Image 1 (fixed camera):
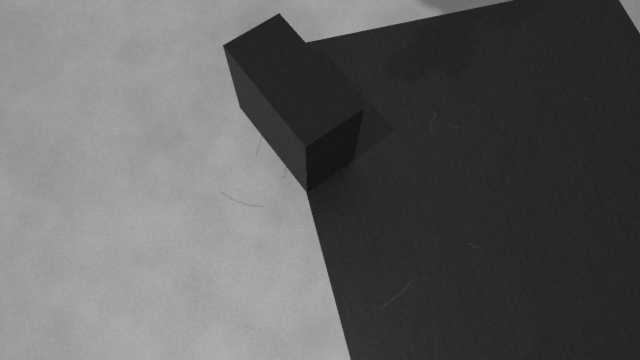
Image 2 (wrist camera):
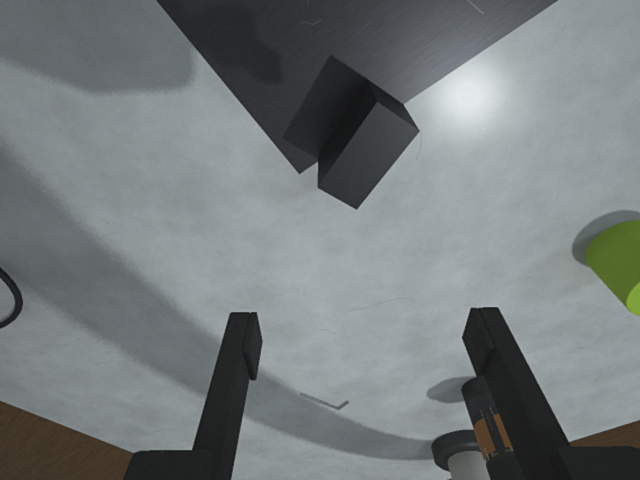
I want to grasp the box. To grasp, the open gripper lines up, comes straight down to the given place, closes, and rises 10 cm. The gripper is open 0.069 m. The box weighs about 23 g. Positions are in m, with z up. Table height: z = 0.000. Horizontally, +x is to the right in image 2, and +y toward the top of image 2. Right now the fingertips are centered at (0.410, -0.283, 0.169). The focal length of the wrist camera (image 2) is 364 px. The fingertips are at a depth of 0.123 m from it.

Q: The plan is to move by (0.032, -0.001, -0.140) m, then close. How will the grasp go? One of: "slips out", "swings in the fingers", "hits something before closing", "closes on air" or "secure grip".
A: hits something before closing
